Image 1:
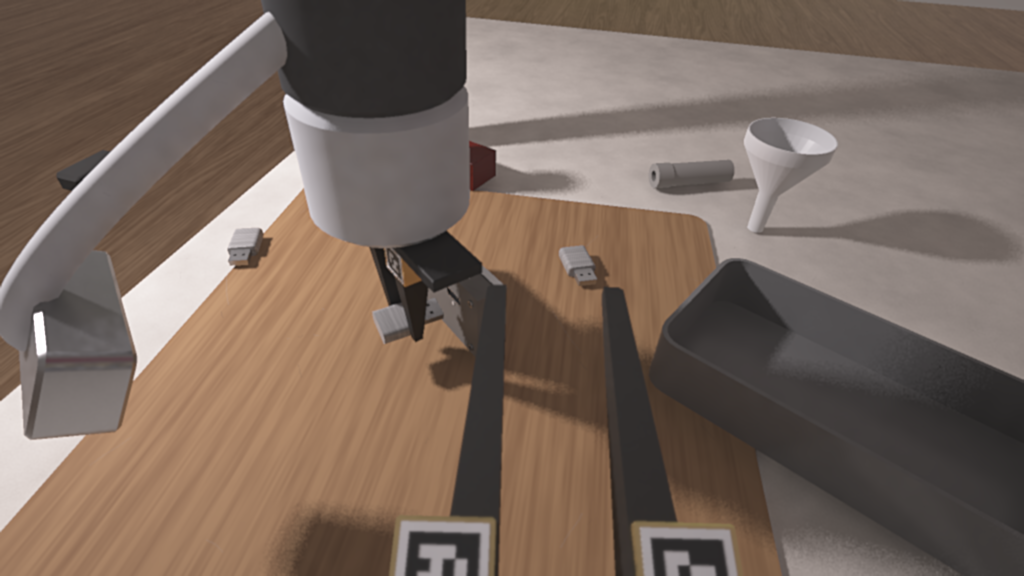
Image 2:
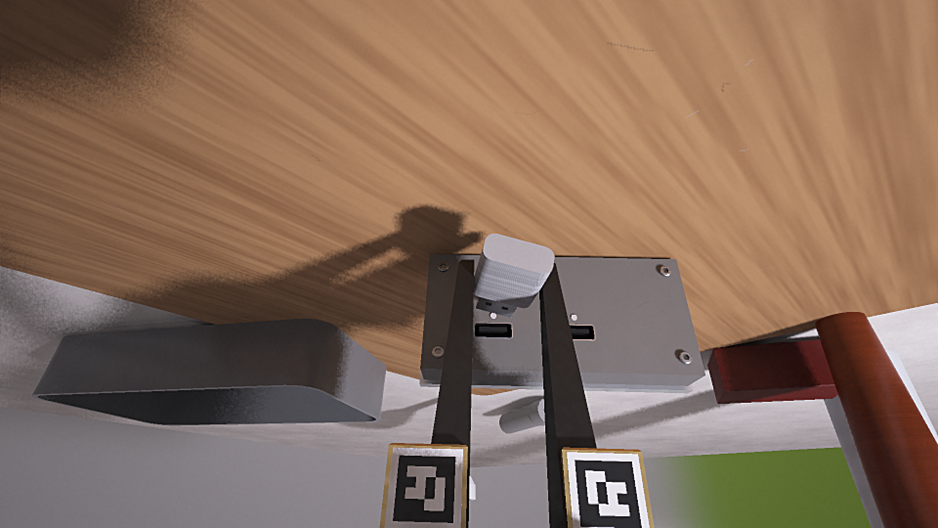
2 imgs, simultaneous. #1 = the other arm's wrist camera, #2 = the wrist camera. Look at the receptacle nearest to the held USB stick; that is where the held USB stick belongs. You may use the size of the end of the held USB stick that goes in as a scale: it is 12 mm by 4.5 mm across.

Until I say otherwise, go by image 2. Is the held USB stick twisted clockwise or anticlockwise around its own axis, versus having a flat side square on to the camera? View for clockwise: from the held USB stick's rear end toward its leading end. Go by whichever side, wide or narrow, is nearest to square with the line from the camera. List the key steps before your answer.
Across its leading end, its midline runs from [477, 302] to [512, 312]
Square to the camera, that would run from [478, 299] to [511, 315]
So it's rolled about 11° anticlockwise
=> Anticlockwise

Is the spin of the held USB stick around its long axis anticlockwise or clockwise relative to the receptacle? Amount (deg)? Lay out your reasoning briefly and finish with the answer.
Across its leading end, its midline runs from [477, 302] to [512, 312]
Matched to the receptacle, that would run from [476, 305] to [512, 308]
So it's rolled about 11° clockwise
=> Clockwise, 11°

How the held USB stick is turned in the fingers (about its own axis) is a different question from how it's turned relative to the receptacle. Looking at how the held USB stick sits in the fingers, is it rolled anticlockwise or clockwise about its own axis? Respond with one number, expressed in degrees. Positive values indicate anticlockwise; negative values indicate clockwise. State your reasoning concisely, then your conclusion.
Across its leading end, its midline runs from [477, 302] to [512, 312]
Square in the fingers, that would run from [476, 305] to [512, 308]
So it's rolled about 11° clockwise
=> -11

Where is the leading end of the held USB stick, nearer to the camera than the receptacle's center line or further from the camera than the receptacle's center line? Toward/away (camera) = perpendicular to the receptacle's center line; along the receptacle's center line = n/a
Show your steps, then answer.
Image 2: leading end at [494, 307], receptacle at [493, 330]
Image 1: leading end at [439, 308], receptacle at [453, 295]
Let g be the gap along the axis, d the offset away from image 2's camera, and s the offset to the right in image 2
s ≈ -0.5 mm
In image 2 it looks 7.4 mm out along the axis: 0.37 g + 0.93 d = 7.4
In image 1 it looks 9.3 mm out along the axis: 0.93 g + 0.3 d + 0.23 s = 9.3
Solving: g = 8.7 mm, d = 4.5 mm
=> Further

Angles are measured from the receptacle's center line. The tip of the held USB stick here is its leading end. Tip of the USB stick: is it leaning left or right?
Left.

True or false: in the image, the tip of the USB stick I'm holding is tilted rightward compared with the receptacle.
False
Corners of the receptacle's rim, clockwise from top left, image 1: [447, 286], [459, 298], [459, 305], [447, 292]
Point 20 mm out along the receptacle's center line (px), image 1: [420, 309]
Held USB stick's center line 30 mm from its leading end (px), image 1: [385, 325]
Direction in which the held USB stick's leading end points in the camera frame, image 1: [0.88, -0.29, 0.37]
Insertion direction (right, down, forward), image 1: [0.81, -0.36, 0.46]
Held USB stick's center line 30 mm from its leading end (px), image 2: [515, 260]
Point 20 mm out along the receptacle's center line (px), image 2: [496, 305]
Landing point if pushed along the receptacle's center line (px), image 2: [493, 317]
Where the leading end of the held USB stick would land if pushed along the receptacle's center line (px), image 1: [453, 301]

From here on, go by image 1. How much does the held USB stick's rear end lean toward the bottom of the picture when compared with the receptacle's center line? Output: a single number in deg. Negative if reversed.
-6

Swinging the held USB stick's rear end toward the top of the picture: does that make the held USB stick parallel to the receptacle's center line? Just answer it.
No
